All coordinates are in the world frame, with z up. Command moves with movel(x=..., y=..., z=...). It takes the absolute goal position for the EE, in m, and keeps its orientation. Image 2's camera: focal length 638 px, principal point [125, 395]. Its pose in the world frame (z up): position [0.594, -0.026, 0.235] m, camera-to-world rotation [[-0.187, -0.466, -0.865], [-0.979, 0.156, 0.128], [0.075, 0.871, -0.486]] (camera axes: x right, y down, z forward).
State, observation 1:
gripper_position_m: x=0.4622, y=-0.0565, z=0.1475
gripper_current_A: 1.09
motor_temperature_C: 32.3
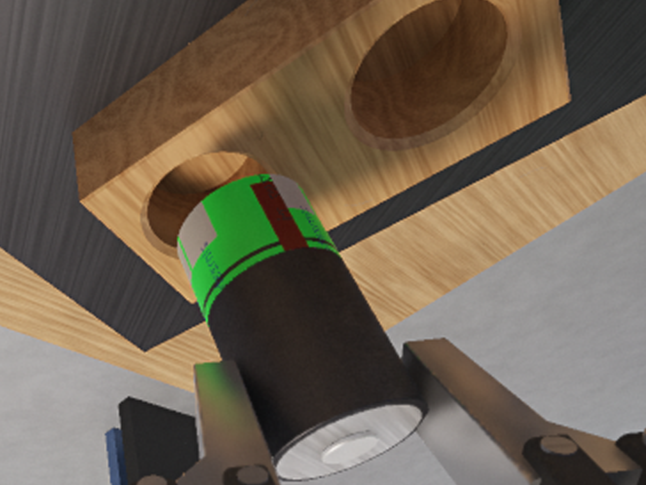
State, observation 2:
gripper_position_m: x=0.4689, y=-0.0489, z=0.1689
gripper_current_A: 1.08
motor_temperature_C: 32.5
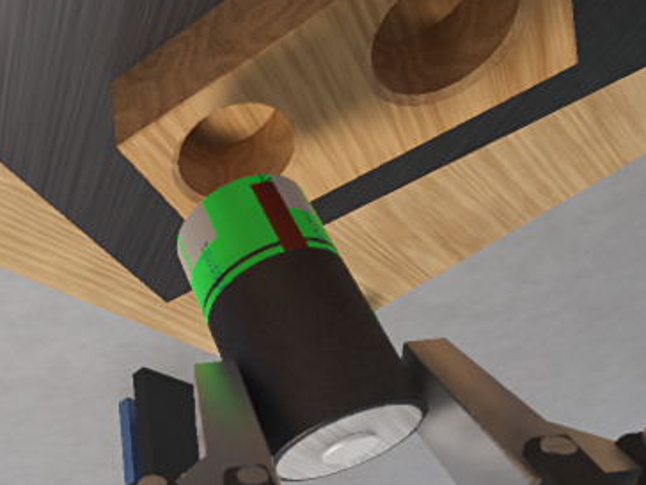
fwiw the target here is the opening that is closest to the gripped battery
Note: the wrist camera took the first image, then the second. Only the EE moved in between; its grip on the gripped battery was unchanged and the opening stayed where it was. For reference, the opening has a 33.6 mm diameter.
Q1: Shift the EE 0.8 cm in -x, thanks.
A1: movel(x=0.4609, y=-0.0489, z=0.1689)

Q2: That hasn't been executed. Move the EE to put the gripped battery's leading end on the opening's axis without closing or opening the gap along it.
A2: movel(x=0.4581, y=-0.0532, z=0.1689)

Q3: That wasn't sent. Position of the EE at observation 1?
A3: x=0.4622, y=-0.0565, z=0.1475
